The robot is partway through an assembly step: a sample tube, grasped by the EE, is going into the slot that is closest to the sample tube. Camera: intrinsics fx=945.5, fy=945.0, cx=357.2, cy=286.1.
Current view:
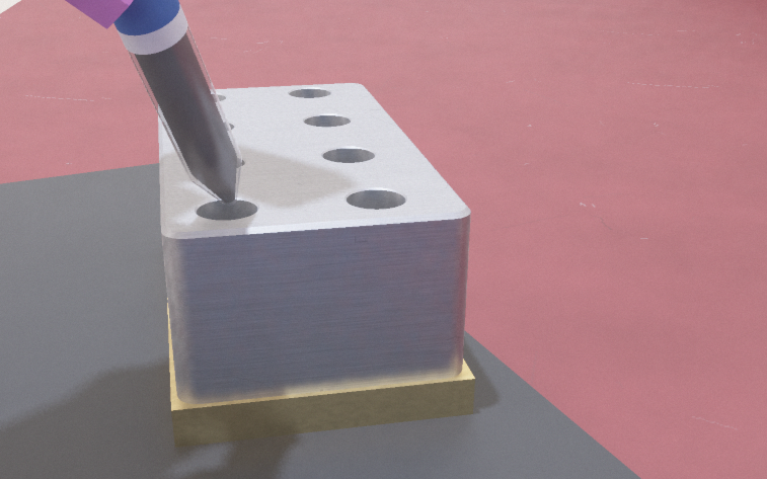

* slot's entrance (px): [227, 208]
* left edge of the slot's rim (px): [196, 210]
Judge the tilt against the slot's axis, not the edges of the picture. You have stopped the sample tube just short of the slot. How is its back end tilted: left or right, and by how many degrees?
Left, 15°
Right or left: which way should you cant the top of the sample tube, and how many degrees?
Right, 15 degrees
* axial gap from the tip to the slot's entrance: 2.3 mm
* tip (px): [230, 200]
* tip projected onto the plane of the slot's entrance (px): [230, 209]
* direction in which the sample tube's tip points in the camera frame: [0.20, 0.62, 0.76]
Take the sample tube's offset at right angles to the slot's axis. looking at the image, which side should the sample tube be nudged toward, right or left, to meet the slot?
left
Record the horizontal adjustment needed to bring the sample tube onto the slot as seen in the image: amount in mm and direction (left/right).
0.9 mm left
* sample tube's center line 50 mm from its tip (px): [160, 43]
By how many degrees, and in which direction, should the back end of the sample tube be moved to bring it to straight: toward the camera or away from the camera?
24°, away from the camera
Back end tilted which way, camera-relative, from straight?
Toward the camera.
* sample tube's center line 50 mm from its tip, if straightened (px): [217, 0]
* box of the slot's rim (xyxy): [196, 198, 257, 219]
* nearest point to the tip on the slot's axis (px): [226, 200]
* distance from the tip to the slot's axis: 1.1 mm
